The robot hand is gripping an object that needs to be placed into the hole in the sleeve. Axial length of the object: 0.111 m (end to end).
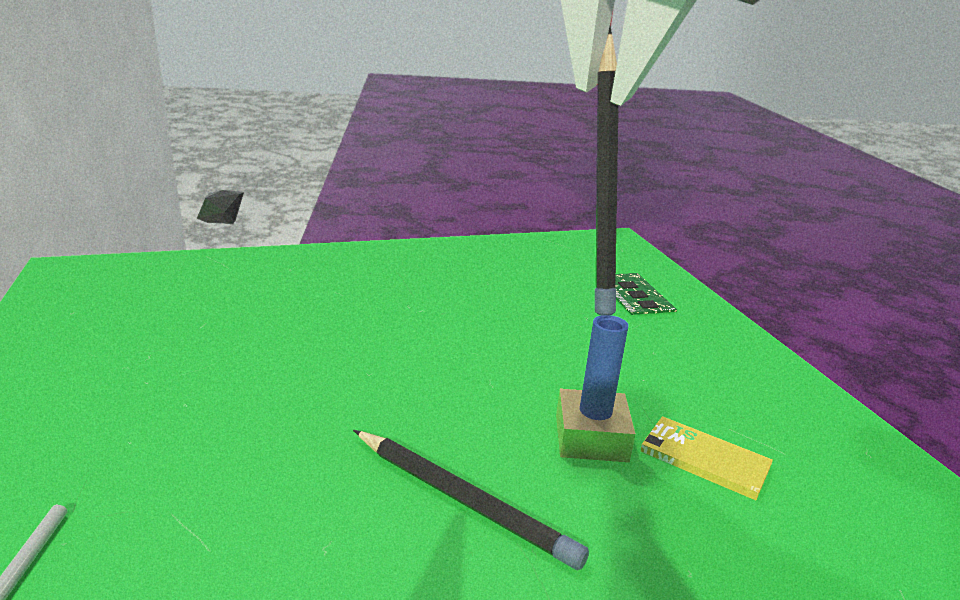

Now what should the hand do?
Swing the object's upper end 8° to the right and 12° toward the viewer, pivoting on its bottom. Shift the object 2.9 mm to the right and 1.2 mm toward the viewer. Then push it straight in.

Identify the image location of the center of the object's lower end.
(605, 313)

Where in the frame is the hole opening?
(610, 323)

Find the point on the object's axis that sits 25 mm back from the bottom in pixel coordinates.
(605, 253)

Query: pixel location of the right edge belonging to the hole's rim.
(622, 325)

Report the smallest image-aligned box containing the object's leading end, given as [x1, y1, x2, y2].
[596, 311, 613, 315]

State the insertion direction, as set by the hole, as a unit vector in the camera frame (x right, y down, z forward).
[-0.06, 0.89, 0.45]

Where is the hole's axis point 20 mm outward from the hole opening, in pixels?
(618, 278)

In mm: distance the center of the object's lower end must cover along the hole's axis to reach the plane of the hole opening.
3.3 mm

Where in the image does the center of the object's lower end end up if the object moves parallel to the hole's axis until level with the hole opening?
(603, 320)

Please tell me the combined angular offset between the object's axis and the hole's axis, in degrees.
15
